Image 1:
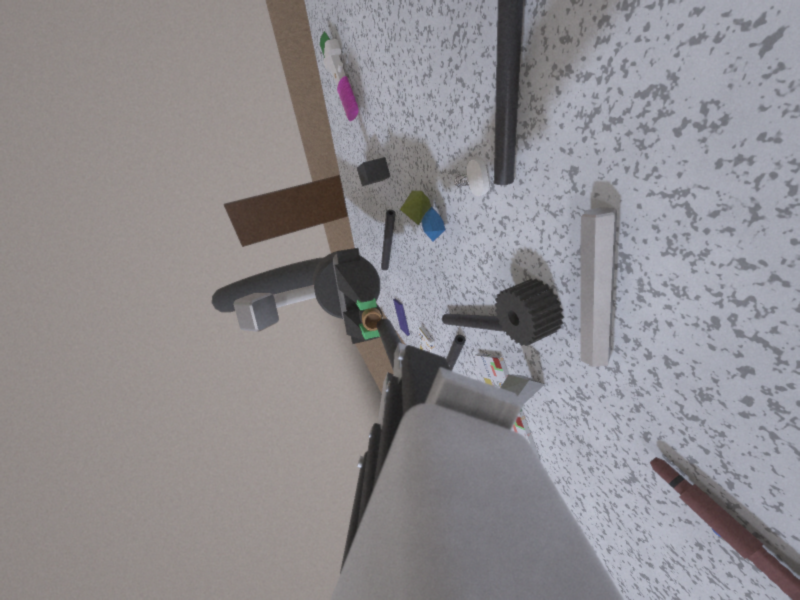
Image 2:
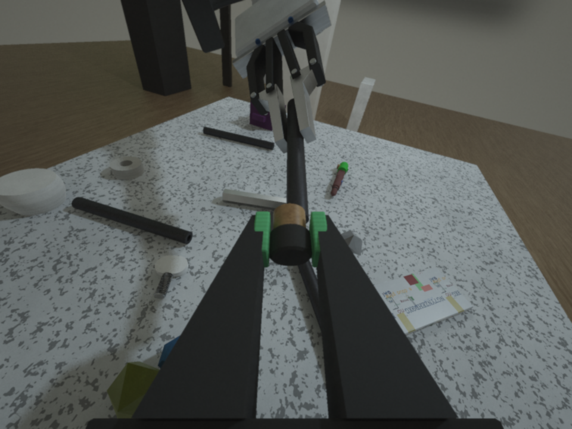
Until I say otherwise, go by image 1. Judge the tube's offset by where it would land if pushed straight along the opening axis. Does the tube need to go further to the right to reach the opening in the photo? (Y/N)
N

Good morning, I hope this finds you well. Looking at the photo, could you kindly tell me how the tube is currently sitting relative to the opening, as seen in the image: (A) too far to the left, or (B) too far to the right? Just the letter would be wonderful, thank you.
B

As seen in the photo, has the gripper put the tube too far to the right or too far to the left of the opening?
It has put it too far to the right.

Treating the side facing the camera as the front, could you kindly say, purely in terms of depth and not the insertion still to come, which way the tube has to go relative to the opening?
Toward the front

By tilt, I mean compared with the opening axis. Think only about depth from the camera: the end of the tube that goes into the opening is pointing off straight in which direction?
Toward the camera

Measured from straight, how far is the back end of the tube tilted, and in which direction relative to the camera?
2°, away from the camera
